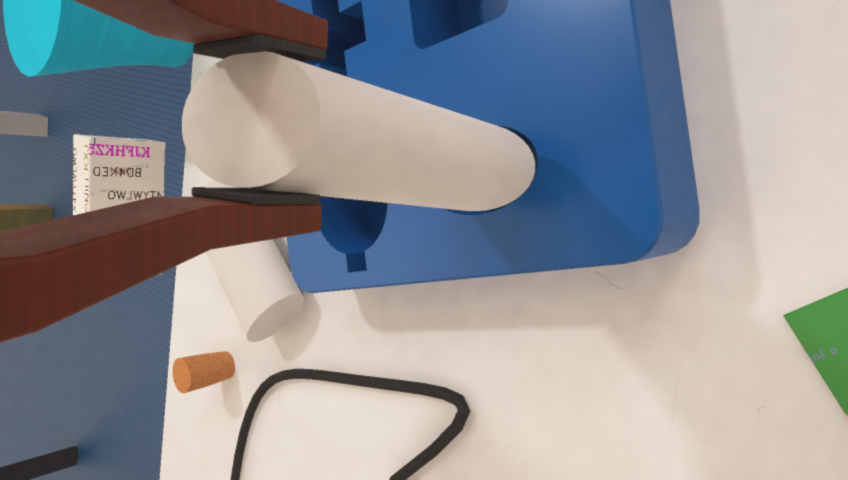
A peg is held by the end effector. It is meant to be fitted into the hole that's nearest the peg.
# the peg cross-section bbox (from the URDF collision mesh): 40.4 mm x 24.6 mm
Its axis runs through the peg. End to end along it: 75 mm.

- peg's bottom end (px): (469, 166)

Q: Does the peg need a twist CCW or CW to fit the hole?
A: It needs a 14° twist CCW.

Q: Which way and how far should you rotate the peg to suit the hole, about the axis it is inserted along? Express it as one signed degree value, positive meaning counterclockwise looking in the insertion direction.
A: +14°

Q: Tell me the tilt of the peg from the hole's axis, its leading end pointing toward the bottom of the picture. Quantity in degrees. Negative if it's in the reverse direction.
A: +5
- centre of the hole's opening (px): (477, 171)
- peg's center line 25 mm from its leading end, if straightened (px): (410, 163)
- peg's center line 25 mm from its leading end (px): (414, 155)

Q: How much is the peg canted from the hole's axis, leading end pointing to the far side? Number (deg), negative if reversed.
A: +3

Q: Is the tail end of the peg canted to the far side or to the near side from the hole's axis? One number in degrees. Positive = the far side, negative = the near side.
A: -3

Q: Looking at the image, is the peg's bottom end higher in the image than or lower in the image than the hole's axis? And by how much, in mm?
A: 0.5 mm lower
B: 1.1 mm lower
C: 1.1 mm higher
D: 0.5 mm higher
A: C
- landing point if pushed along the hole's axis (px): (500, 168)
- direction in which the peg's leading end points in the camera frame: [0.61, 0.02, 0.80]

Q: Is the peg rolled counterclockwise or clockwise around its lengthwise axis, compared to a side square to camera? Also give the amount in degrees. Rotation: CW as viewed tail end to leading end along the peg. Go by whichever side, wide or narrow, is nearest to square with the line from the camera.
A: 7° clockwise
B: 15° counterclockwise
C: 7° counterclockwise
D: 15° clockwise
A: C

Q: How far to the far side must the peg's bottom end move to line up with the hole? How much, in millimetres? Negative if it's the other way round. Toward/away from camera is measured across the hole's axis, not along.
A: +8.2

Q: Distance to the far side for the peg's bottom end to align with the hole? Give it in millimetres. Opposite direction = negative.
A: +8.2
